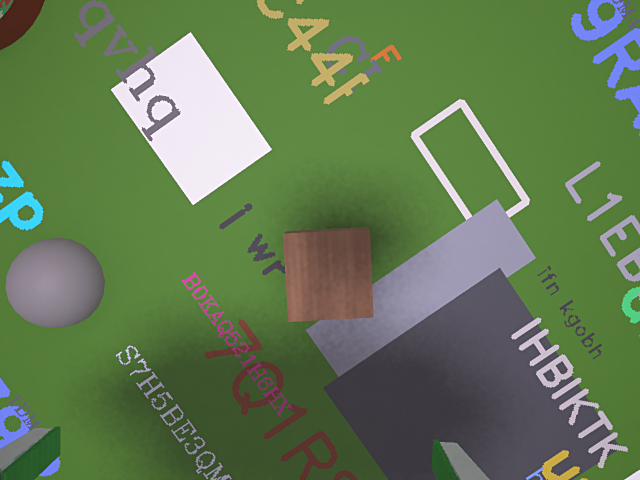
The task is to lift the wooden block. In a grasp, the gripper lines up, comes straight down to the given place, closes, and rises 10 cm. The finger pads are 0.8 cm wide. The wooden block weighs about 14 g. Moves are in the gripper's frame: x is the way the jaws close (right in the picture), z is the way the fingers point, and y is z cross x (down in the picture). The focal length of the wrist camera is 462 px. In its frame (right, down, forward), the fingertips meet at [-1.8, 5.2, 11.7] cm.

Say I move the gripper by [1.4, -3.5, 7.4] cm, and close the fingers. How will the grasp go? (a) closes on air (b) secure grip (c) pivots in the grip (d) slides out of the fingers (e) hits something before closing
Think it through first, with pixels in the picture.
Open fingertips: [195, 268] and [425, 277]
Their height above the table: 0.9 cm
Way in: clear.
The fingers overlap it by 1.2 cm from their tips.
Width at the pads: 3.2 cm
Once gripped, the pads press on it head-on.
Weight: about 14 g
Center of mass: [328, 272], 0.1 cm horizontally from the middle of where it's gripped
The pads can hold that.
Answer: b

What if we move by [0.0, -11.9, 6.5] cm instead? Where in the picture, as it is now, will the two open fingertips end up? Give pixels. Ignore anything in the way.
[157, 46] and [406, 57]

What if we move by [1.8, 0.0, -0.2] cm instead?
[128, 446] and [504, 459]
